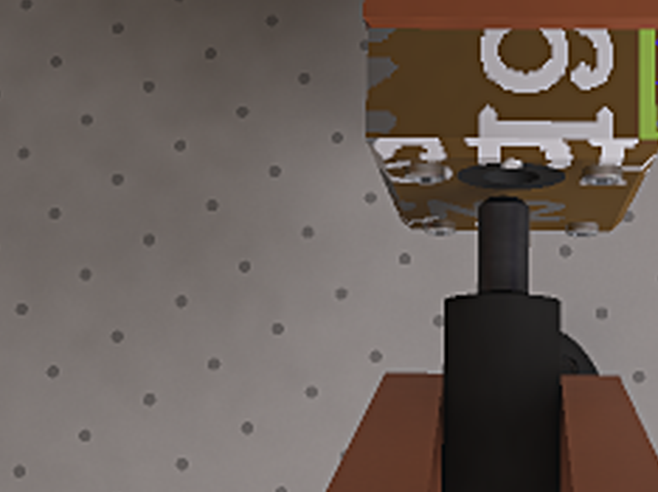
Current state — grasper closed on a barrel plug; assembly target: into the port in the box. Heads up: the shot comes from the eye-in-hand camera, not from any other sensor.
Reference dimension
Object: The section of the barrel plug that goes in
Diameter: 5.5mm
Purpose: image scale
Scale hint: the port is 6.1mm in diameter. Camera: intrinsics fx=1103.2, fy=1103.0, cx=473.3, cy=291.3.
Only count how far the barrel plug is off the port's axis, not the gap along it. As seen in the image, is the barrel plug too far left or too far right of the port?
Too far left

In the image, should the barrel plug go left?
No

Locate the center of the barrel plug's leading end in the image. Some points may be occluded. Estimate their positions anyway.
[504, 200]

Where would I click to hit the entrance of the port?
[511, 176]

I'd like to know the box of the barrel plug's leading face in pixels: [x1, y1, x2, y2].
[486, 196, 521, 203]

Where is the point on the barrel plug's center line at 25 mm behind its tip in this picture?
[501, 434]

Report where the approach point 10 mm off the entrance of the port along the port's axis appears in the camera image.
[510, 271]

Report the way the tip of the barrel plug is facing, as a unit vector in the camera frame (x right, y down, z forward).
[0.02, -0.99, 0.14]

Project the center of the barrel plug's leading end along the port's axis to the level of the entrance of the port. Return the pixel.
[504, 185]

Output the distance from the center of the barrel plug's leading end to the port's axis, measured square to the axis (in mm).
4 mm
